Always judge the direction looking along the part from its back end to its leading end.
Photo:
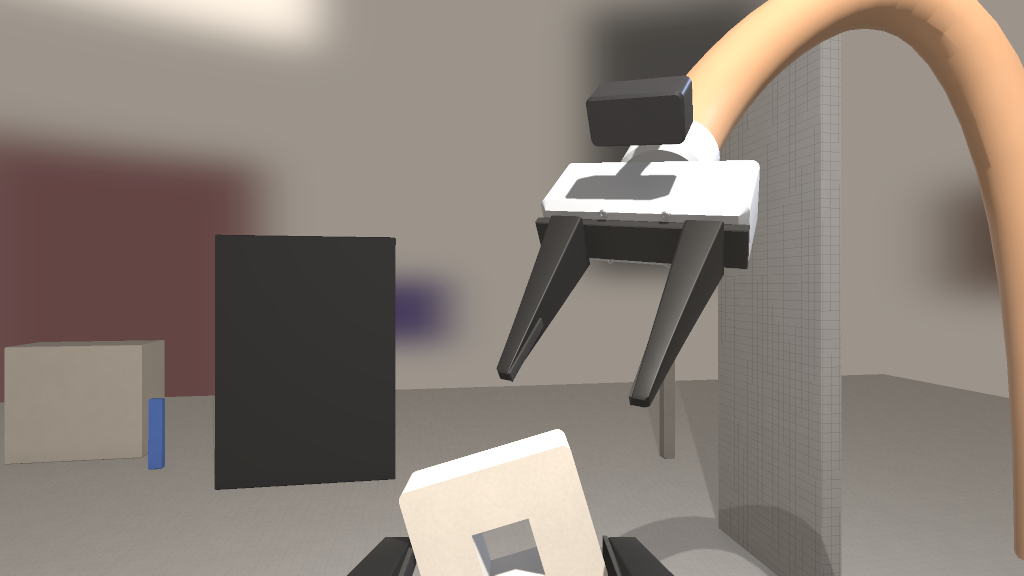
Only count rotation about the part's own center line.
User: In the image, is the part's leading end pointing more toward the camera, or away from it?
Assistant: Away

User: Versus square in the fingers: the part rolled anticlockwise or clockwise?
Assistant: Anticlockwise

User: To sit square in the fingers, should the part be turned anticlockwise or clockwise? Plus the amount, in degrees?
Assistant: Clockwise, 17°
